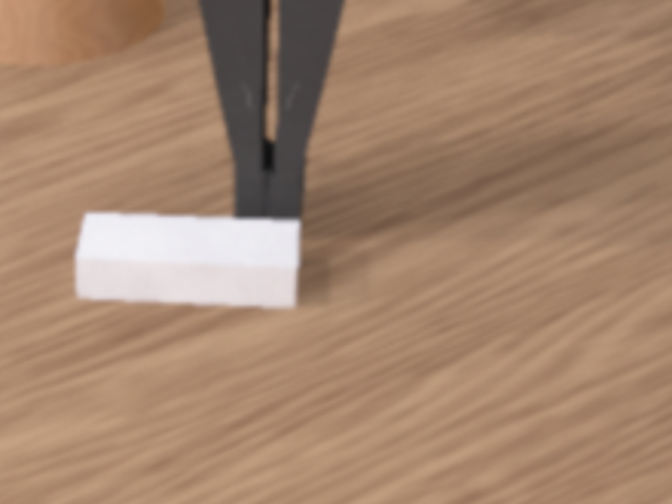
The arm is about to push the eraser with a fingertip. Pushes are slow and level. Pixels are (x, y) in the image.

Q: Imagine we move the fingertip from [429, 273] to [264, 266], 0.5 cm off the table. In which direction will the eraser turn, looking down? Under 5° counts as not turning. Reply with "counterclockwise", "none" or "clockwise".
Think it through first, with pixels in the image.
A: In the image, it goes mostly left.
The center of mass is at [188, 259].
The push's line passes through the center of mass.
Pushing left, through the center of mass, slides it with almost no turn.
Answer: none
